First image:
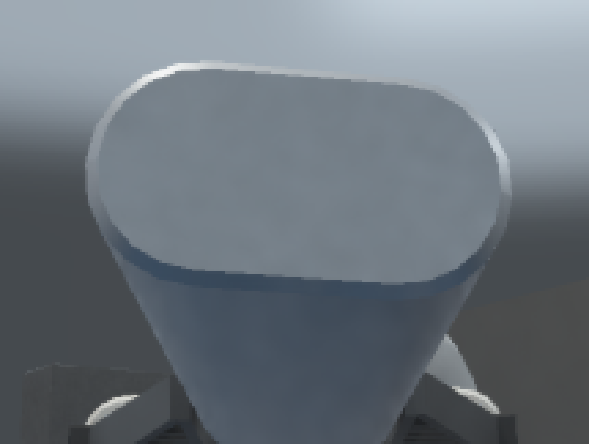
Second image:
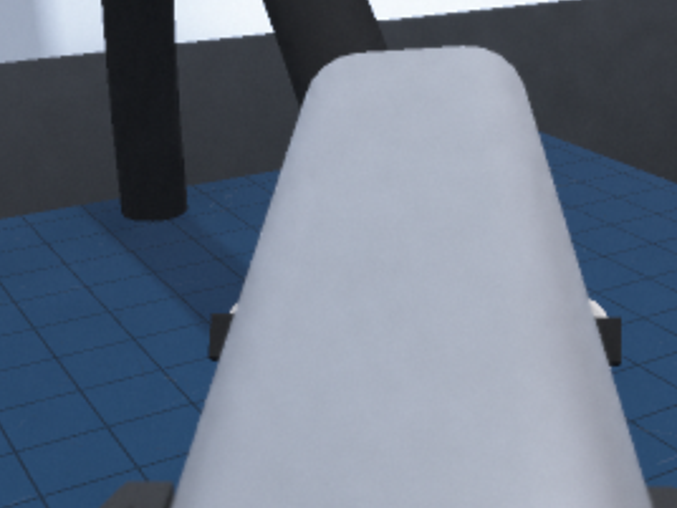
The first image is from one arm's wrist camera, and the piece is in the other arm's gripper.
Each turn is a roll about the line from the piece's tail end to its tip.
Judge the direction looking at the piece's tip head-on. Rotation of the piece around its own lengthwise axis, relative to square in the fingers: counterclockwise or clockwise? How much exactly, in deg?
clockwise, 5°

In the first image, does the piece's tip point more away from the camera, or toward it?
toward

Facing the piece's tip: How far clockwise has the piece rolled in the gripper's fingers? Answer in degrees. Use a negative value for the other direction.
5

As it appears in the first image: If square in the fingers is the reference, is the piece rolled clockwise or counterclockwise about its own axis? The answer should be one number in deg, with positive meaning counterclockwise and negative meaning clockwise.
-5

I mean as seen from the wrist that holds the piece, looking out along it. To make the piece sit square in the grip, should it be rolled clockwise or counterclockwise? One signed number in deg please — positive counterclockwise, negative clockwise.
-5
